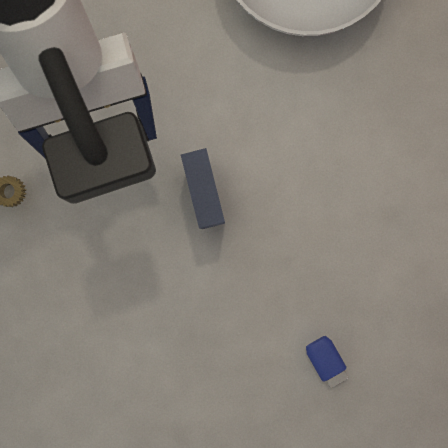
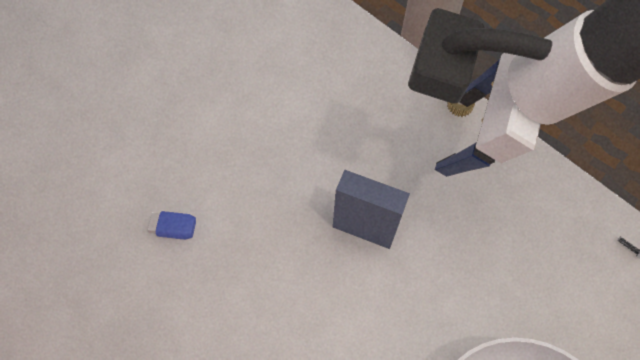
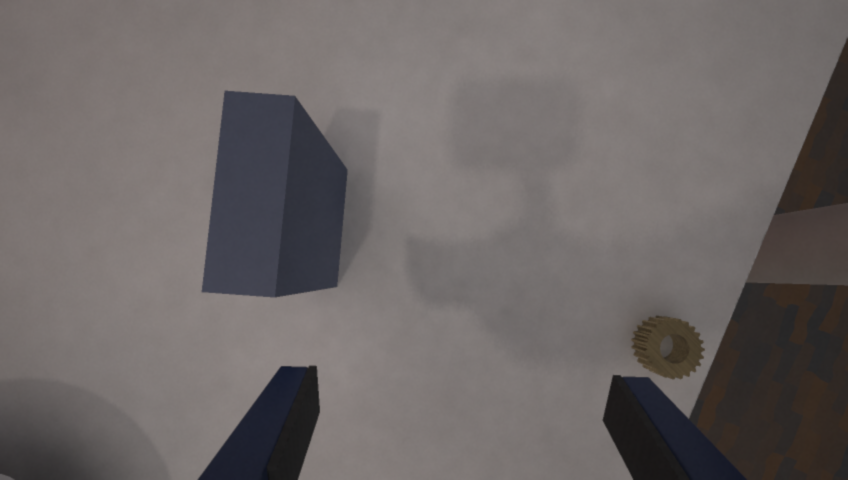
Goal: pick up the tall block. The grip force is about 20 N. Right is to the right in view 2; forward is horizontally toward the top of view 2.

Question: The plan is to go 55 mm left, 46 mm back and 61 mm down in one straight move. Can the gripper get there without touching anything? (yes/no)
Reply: no
